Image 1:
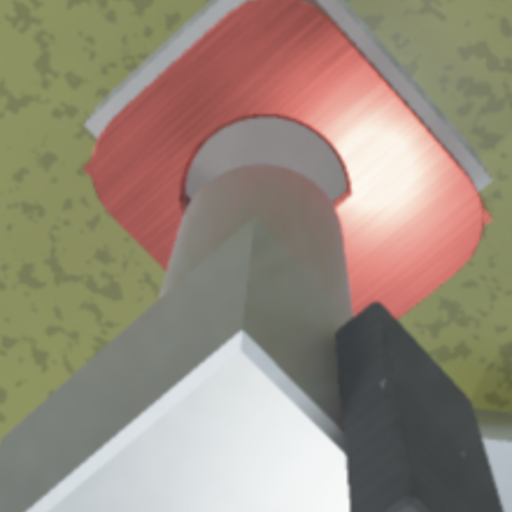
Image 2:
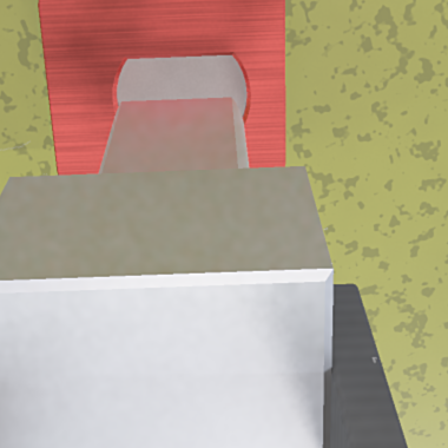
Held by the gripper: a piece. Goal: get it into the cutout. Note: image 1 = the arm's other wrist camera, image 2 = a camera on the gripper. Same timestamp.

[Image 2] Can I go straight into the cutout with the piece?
Yes. It's lined up and straight, so push it straight in.
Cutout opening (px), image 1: (265, 197)
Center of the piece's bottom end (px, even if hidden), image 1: (261, 242)
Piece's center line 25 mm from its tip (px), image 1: (257, 293)
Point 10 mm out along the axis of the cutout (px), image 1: (264, 212)
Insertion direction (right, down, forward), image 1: [-0.01, -0.42, 0.91]
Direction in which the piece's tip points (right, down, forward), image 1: [0.00, -0.42, 0.91]
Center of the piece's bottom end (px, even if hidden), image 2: (178, 134)
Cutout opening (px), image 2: (181, 97)
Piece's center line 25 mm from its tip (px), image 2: (175, 174)
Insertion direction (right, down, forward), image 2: [-0.01, -0.42, 0.91]
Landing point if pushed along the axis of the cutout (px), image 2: (181, 98)
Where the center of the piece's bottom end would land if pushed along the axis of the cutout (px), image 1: (265, 197)
